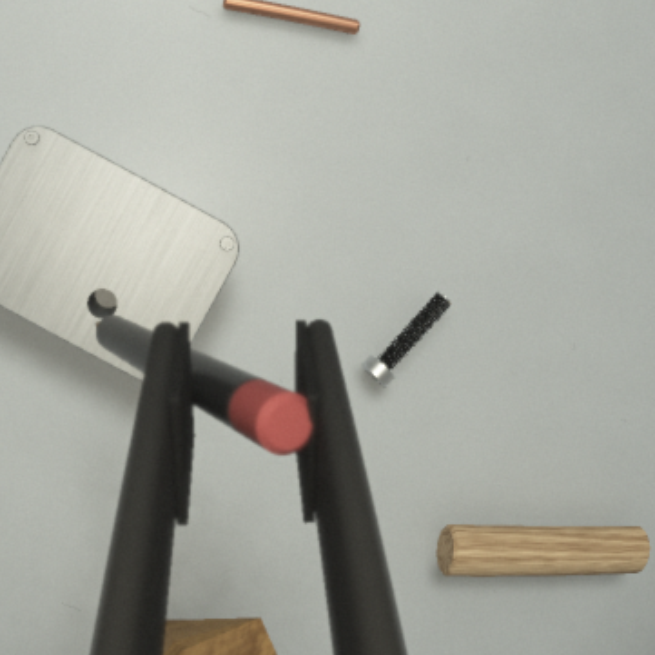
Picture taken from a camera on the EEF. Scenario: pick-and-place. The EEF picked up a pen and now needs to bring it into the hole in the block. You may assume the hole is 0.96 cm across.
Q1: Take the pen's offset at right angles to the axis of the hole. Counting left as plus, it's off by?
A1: -1.5 mm
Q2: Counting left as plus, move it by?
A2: 1.5 mm
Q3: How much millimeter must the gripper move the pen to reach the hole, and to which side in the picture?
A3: 1.5 mm to the left
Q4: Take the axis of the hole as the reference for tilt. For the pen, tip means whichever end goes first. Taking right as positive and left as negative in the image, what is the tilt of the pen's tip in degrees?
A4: -17°
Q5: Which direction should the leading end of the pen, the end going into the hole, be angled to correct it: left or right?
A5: right
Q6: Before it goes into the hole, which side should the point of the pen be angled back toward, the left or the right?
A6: It should be angled back toward the right.
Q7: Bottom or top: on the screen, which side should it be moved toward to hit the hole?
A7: top
